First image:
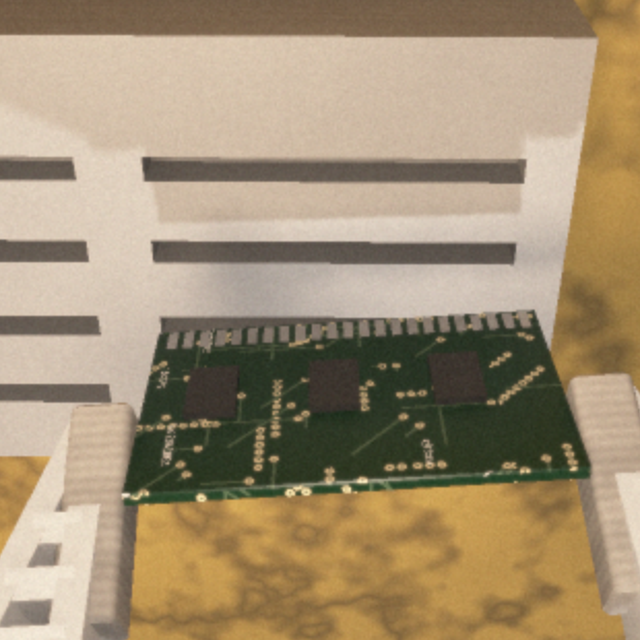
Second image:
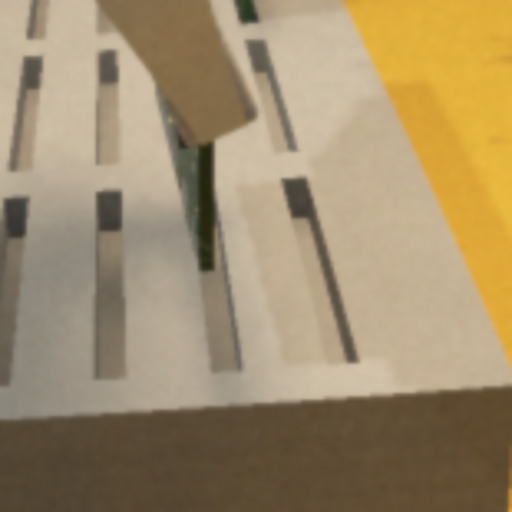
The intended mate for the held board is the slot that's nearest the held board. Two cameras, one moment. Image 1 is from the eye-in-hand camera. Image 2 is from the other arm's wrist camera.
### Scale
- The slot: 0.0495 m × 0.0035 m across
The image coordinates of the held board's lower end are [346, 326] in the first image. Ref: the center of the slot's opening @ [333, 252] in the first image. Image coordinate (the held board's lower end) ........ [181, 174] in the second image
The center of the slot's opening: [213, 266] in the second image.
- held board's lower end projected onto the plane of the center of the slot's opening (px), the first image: [346, 272]

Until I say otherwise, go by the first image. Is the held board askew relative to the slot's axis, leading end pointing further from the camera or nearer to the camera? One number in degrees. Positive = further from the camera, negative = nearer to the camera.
2

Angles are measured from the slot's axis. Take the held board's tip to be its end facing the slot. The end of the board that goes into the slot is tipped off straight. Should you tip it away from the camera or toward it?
toward
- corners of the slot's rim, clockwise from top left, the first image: [150, 240], [516, 242], [514, 264], [153, 262]
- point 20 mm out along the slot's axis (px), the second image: [204, 110]
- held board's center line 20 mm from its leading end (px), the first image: [352, 423]
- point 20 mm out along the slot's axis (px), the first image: [332, 338]

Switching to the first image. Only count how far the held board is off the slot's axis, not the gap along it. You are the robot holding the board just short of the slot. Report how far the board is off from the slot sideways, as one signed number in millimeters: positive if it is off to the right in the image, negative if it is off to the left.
+2 mm
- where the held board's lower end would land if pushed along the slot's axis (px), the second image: [188, 275]

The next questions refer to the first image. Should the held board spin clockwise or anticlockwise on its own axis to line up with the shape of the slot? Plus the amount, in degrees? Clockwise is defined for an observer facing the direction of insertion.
3° clockwise

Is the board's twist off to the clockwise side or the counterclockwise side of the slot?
counterclockwise

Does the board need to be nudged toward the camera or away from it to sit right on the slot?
Toward it

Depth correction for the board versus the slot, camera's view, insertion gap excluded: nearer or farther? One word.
nearer

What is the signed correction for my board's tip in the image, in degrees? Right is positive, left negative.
2°
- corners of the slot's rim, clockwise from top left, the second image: [188, 184], [214, 182], [243, 370], [210, 372]
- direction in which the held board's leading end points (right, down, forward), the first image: [-0.02, -0.53, 0.85]

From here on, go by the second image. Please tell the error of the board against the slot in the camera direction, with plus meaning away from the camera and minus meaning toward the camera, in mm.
-2 mm

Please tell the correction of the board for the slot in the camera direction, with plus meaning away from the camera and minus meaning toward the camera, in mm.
+2 mm
